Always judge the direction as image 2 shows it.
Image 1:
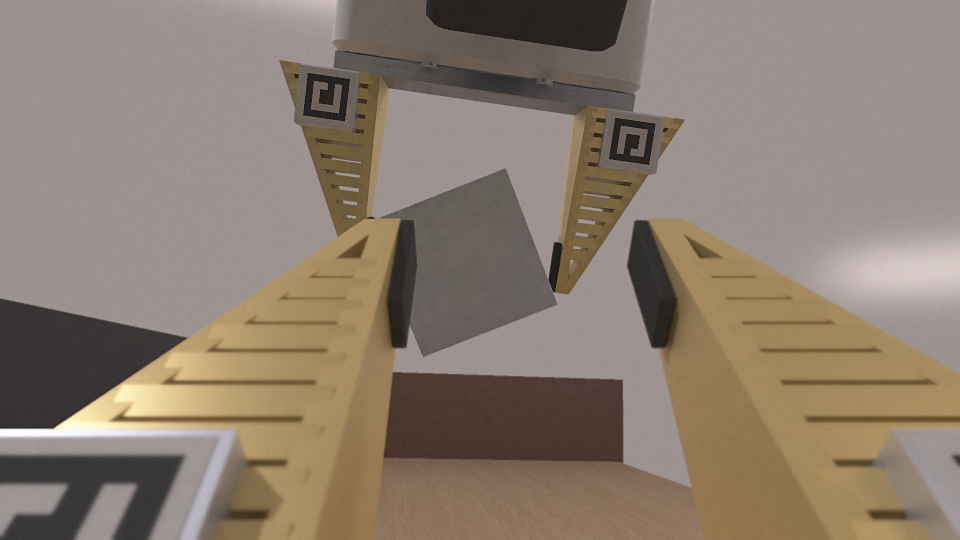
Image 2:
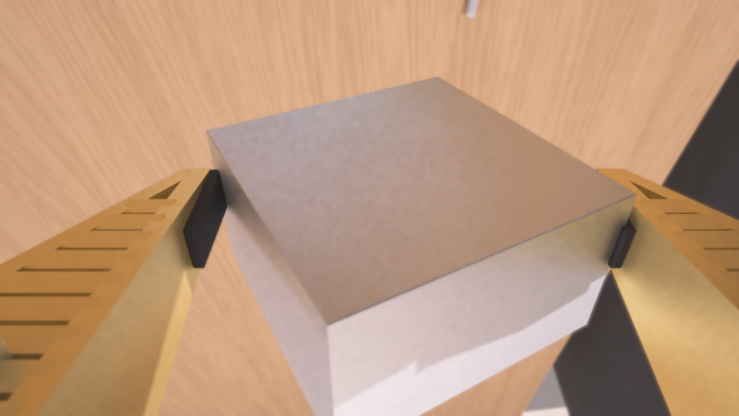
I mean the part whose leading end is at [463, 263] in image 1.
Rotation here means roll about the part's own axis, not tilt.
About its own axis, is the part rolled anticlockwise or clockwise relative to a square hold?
Anticlockwise

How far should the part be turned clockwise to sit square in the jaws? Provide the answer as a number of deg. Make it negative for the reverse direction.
29
